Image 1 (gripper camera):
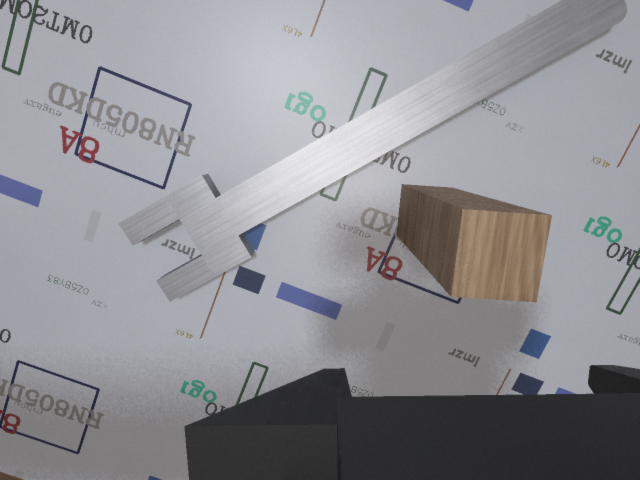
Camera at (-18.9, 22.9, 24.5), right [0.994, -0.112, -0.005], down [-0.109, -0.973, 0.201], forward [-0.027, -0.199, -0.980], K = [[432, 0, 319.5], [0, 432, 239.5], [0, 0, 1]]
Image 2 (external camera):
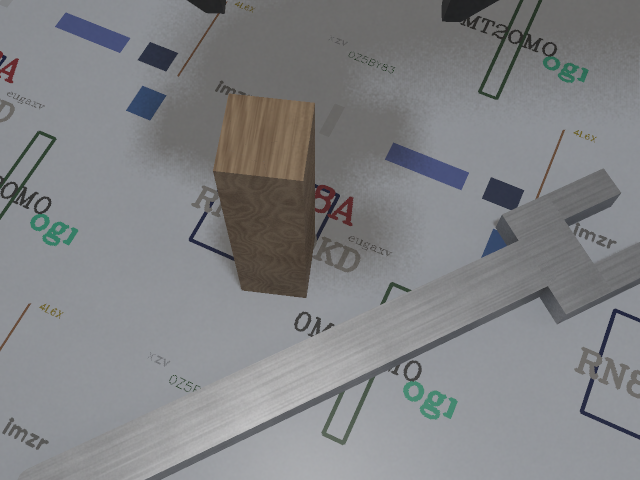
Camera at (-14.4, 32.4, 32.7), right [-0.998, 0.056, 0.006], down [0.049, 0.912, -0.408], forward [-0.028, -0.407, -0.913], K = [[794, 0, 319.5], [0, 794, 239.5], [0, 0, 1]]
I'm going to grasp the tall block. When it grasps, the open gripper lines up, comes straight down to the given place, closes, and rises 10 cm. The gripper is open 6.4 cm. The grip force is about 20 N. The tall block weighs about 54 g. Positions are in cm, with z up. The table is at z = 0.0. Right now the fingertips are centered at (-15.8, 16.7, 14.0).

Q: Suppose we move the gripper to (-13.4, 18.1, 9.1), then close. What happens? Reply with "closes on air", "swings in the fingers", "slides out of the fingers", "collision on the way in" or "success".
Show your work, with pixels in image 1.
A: Open fingertips: (398, 267) and (572, 265)
Their height above the table: 9.1 cm
Way in: clear.
The fingers overlap it by 1.7 cm from their tips.
Width at the pads: 2.9 cm
Once gripped, the pads press on it head-on.
Weight: about 54 g
Center of mass: (451, 228), 0.8 cm horizontally from the middle of where it's gripped
The pads can hold that.
Answer: success

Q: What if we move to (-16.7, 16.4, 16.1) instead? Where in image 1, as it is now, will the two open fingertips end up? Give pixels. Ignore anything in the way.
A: (309, 443) and (604, 439)

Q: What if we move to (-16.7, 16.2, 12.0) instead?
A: (314, 359) and (519, 356)

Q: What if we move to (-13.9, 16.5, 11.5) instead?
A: (398, 337) and (599, 335)

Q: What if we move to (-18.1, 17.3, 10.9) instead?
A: (267, 318) and (460, 315)
